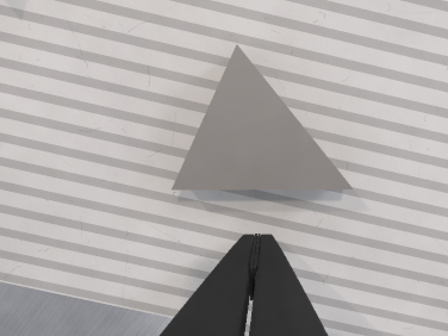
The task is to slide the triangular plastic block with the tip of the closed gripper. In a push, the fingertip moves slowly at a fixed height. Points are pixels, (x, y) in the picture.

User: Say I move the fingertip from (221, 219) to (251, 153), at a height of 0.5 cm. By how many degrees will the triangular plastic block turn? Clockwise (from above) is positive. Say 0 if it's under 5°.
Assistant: 0
